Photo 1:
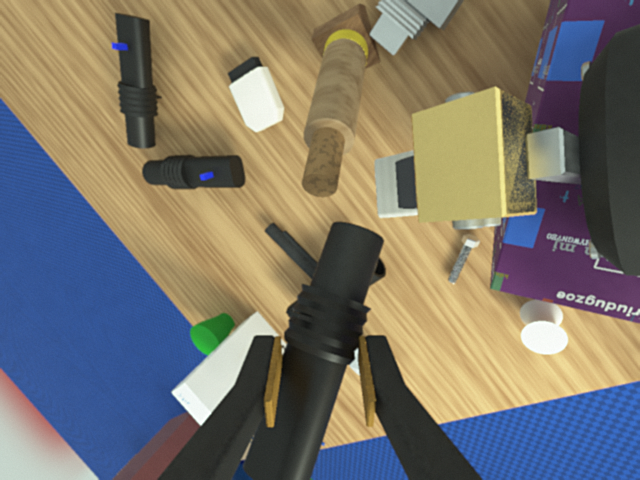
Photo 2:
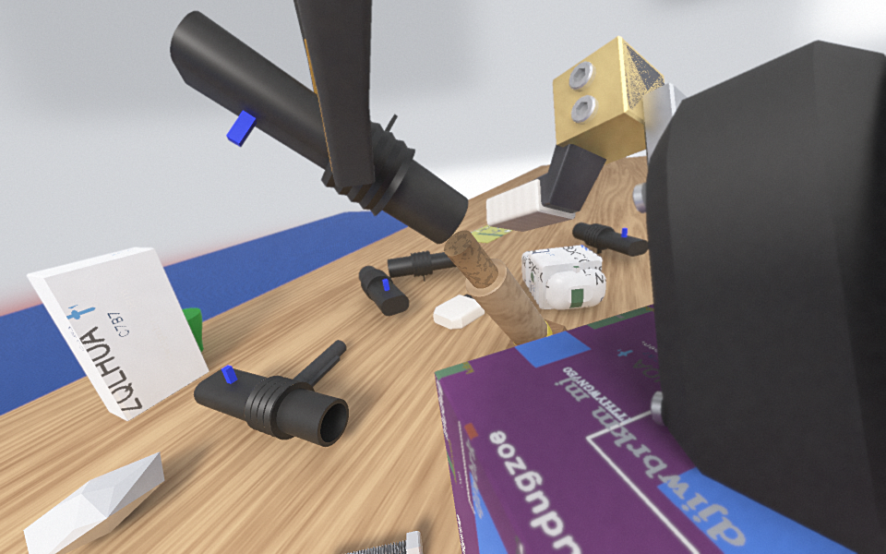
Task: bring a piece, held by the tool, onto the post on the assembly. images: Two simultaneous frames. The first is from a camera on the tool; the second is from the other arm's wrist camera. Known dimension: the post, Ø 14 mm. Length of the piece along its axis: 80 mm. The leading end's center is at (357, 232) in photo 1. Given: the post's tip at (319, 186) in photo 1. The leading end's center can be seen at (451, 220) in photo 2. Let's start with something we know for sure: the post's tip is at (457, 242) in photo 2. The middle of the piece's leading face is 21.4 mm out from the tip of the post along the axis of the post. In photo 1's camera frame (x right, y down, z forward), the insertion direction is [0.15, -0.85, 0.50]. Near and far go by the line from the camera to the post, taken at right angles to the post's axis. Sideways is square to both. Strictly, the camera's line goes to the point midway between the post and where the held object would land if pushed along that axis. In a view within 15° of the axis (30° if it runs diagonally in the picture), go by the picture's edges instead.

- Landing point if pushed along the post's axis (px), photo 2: (480, 258)
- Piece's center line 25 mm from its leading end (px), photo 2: (387, 178)
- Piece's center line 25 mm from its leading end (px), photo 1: (333, 302)
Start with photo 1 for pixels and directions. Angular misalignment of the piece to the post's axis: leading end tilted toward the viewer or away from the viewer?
Toward
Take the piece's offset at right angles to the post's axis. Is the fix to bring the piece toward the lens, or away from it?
Away from the lens, 5 mm.
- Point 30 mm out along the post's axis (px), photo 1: (305, 253)
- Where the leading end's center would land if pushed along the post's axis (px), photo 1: (363, 183)
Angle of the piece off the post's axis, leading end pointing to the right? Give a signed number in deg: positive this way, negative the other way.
10
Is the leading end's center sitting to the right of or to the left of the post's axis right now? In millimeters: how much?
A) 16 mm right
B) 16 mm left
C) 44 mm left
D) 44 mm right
A
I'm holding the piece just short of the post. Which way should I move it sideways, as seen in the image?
Left.
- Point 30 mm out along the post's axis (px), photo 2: (416, 191)
